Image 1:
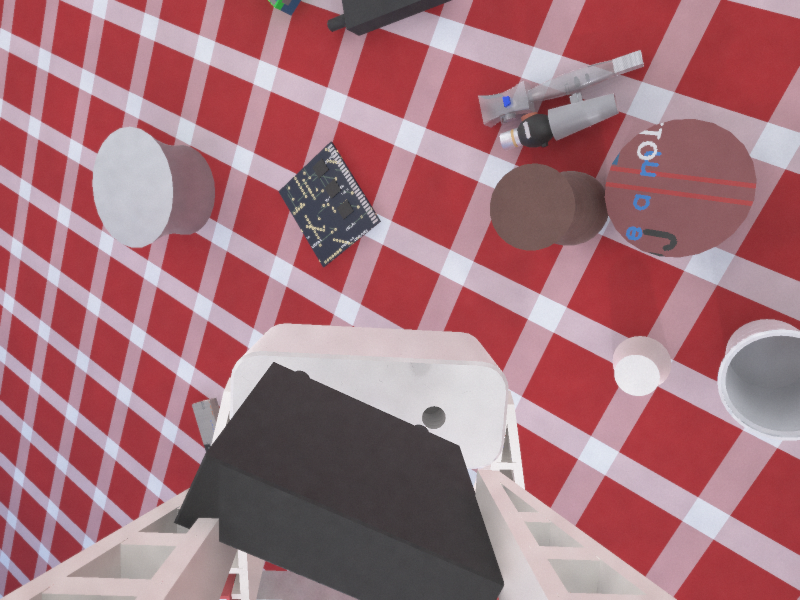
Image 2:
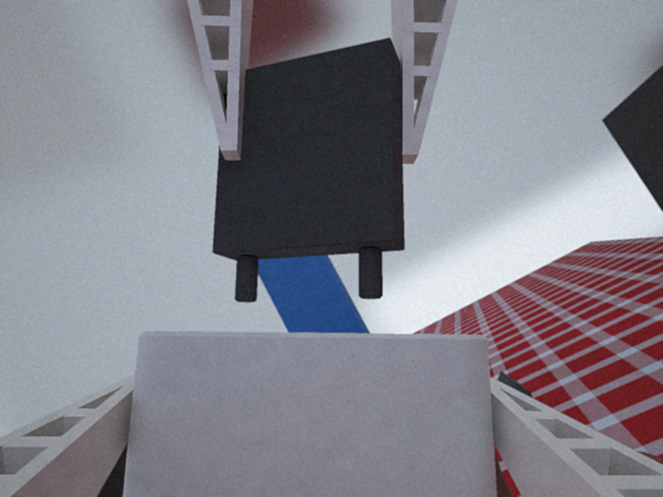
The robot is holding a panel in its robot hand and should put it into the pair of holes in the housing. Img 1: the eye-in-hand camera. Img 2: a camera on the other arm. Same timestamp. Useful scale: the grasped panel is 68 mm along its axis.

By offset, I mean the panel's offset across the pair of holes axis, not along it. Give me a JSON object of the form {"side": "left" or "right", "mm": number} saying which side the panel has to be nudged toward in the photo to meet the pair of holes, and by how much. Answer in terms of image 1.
{"side": "right", "mm": 3.8}
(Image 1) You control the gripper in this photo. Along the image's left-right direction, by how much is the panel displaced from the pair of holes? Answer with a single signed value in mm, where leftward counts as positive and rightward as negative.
+3.8 mm
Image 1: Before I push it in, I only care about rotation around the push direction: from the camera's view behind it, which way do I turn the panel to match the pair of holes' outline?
Counterclockwise
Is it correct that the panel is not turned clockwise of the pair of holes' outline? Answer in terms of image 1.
No
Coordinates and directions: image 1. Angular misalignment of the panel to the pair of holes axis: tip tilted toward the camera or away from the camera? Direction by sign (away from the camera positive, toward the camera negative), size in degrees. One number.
0.0
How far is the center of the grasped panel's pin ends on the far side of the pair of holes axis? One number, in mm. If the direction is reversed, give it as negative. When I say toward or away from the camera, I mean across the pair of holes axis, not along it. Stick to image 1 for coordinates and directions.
-5.0
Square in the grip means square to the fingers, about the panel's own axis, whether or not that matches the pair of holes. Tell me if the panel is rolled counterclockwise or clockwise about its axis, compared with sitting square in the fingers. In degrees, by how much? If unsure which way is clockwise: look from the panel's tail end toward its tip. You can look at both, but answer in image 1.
clockwise, 22.5 deg
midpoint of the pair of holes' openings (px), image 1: (372, 415)
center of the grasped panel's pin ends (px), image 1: (359, 407)
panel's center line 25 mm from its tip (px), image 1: (355, 444)
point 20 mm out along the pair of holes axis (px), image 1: (371, 442)
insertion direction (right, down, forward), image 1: [-0.03, -0.15, 0.99]
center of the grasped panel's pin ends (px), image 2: (305, 300)
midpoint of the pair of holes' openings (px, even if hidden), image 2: (318, 334)
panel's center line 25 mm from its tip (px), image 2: (307, 208)
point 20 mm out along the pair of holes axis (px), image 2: (319, 255)
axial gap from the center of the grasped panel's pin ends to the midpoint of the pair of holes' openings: 9.0 mm
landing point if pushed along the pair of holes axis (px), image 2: (304, 334)
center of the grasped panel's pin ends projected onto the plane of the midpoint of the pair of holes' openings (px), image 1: (360, 397)
